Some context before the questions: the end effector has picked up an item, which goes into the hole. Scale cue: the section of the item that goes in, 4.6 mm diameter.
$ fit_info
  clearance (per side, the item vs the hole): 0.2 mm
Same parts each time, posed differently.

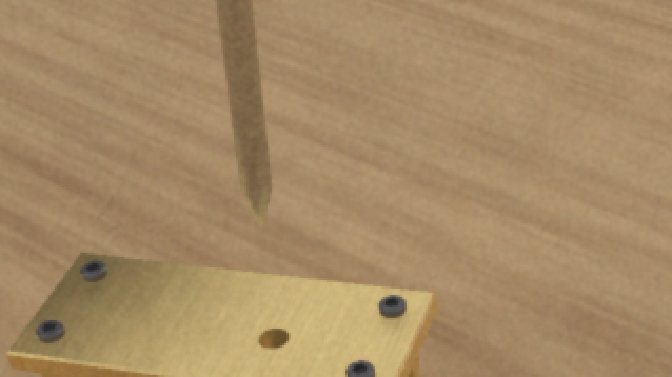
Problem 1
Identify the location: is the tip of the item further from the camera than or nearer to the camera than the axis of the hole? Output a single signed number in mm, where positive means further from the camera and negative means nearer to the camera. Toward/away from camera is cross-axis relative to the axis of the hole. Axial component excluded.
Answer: 2.6

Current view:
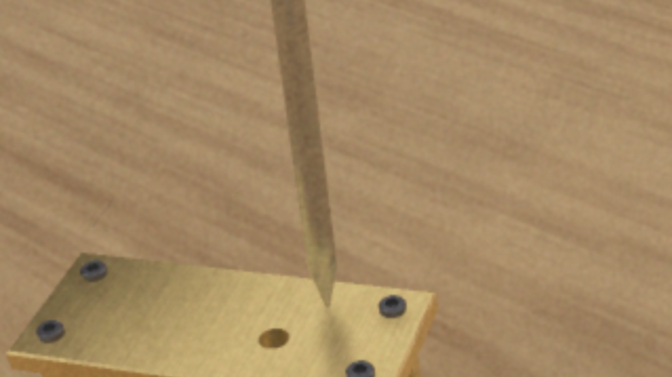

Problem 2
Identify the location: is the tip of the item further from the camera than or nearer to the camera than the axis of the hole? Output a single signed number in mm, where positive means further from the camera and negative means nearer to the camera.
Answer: 5.1

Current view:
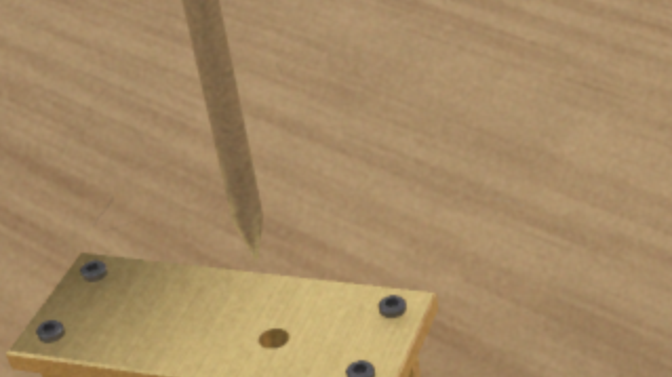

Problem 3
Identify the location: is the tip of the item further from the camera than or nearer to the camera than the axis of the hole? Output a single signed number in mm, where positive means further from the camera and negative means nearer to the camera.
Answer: 0.0

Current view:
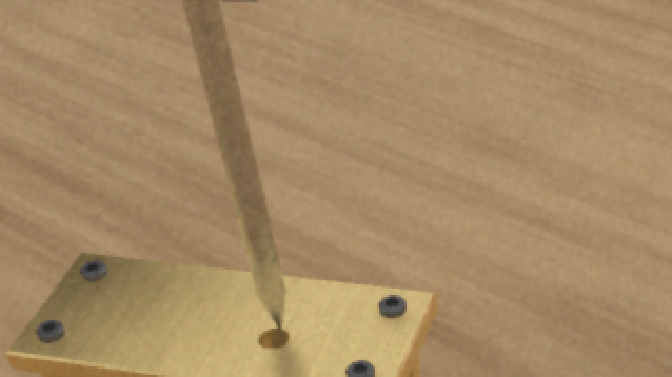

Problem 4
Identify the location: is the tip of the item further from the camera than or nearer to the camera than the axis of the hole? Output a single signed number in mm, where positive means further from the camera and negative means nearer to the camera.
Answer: 2.2

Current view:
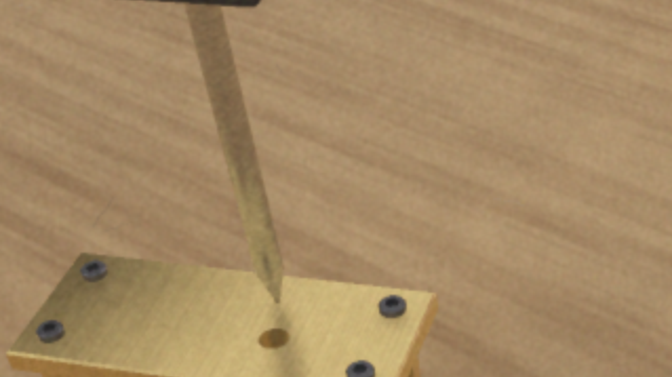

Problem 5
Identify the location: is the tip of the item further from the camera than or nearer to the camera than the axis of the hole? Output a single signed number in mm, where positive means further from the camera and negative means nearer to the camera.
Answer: 8.6

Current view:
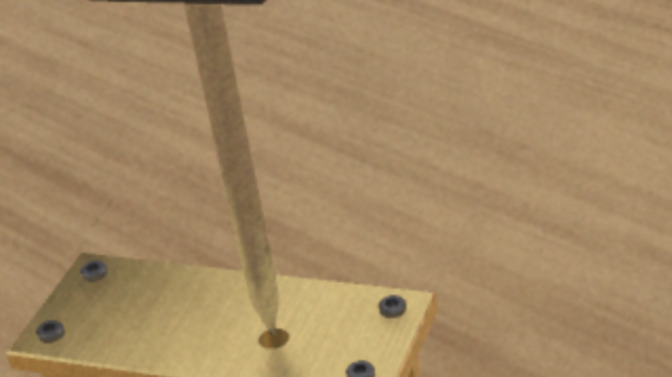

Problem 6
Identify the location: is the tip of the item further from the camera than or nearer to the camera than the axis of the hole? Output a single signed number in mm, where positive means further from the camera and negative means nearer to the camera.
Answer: 0.0

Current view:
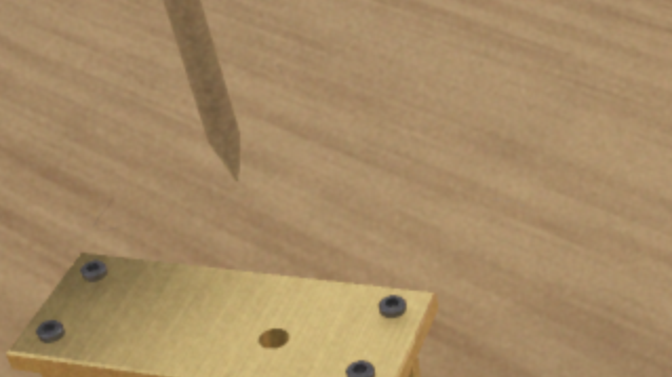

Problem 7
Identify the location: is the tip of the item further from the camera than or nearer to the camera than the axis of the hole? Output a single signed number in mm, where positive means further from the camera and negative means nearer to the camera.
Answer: 1.2
